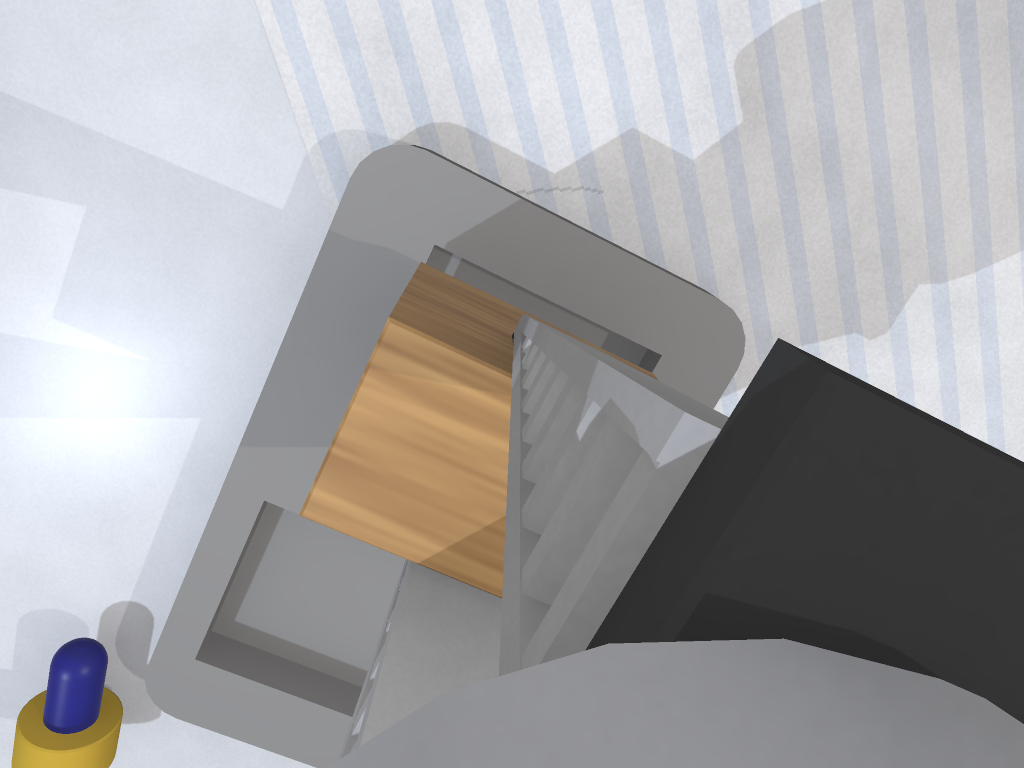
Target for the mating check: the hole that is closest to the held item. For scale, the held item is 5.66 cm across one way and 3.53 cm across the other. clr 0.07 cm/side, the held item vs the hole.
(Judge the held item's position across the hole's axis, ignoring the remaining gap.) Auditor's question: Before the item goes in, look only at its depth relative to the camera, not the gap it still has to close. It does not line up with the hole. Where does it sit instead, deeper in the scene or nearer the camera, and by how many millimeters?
Deeper in the scene, 1.4 mm
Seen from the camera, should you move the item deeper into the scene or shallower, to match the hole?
Shallower
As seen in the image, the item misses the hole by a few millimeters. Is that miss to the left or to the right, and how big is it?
To the left, 2.8 mm
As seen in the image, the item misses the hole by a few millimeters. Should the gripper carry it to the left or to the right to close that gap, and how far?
To the right, 2.8 mm
